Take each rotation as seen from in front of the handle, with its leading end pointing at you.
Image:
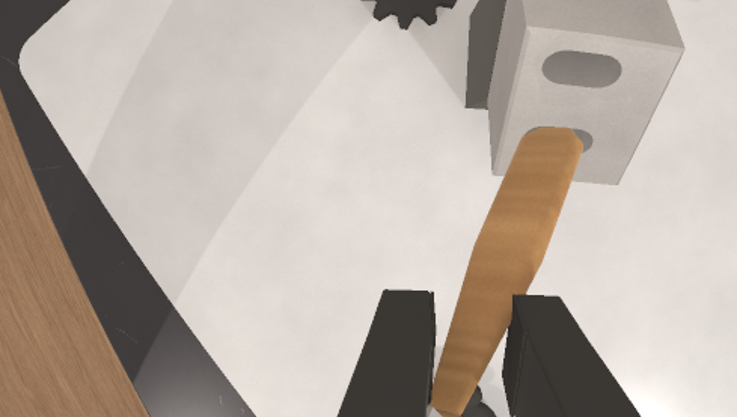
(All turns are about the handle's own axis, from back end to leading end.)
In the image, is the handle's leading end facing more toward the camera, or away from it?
Away

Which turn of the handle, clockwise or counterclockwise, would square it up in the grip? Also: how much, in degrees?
Counterclockwise, 30°

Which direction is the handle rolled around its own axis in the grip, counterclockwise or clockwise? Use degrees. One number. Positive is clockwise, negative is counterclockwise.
+30
